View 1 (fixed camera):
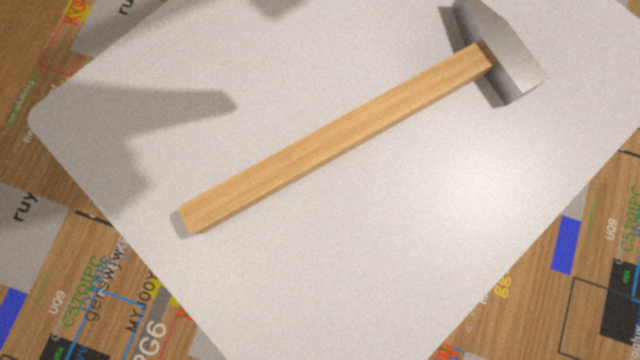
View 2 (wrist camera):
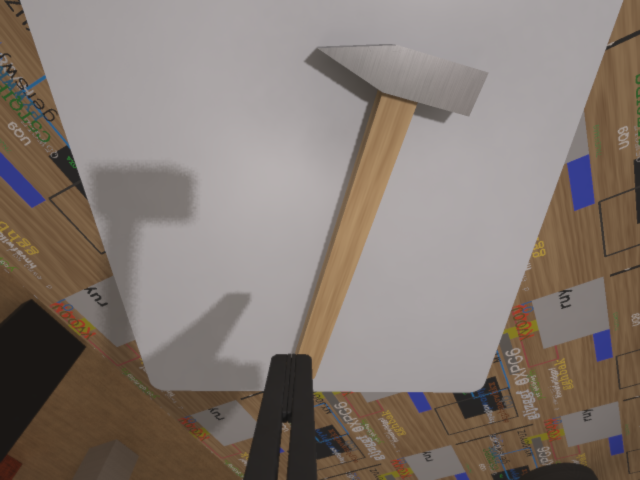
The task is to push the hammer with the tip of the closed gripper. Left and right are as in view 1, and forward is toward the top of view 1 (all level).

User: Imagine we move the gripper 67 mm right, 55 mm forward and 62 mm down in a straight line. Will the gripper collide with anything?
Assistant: No
